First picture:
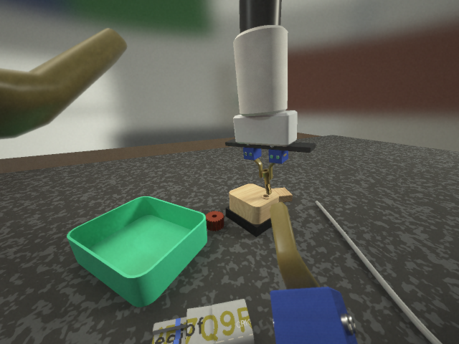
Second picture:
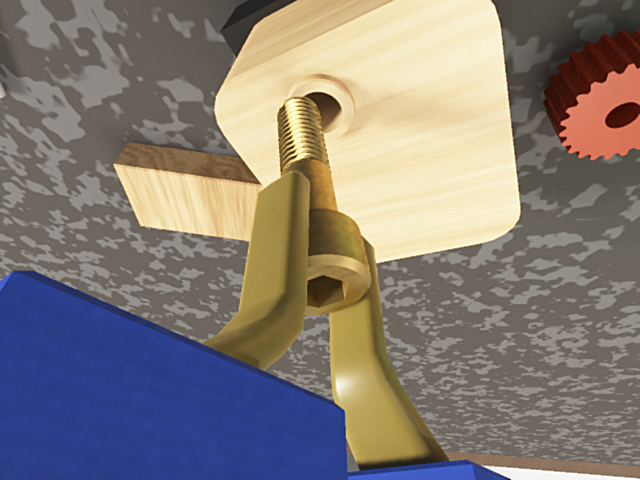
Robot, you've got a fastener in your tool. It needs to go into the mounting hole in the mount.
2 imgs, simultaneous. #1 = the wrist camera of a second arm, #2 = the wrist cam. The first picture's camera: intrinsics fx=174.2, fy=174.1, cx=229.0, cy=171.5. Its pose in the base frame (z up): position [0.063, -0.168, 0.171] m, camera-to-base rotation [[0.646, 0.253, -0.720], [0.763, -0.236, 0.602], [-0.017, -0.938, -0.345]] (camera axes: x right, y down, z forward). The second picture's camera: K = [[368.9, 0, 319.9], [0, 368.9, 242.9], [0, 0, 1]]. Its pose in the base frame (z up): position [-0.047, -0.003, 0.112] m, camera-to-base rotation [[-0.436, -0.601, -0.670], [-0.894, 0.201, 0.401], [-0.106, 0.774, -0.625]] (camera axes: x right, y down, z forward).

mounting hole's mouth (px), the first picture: [266, 195]
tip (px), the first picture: [269, 193]
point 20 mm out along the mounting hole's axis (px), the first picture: [266, 183]
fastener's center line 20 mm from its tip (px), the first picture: [267, 181]
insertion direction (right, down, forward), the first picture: [0.02, 0.94, 0.35]
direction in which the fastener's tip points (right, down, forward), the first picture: [0.22, 0.89, 0.39]
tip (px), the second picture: [298, 115]
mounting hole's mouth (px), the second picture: [319, 113]
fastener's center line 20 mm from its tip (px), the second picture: [307, 189]
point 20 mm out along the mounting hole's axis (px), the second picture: [305, 182]
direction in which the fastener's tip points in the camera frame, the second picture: [-0.11, -0.77, 0.63]
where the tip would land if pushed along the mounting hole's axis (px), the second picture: [302, 101]
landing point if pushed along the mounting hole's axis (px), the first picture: [268, 196]
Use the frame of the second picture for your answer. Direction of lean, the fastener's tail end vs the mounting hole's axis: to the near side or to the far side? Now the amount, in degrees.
3.3° to the near side
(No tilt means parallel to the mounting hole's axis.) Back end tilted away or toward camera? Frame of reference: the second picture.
toward
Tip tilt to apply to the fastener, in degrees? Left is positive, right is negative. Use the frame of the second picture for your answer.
-11.8°
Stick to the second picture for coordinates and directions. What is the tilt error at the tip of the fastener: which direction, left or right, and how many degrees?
Left, 11.8°
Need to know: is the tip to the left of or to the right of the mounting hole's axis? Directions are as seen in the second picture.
left
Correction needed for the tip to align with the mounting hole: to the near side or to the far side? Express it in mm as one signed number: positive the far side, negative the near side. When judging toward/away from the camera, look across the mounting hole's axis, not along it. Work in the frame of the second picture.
2
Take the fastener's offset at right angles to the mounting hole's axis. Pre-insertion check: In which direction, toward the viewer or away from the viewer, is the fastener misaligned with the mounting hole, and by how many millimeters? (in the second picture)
Toward the viewer, 2 mm
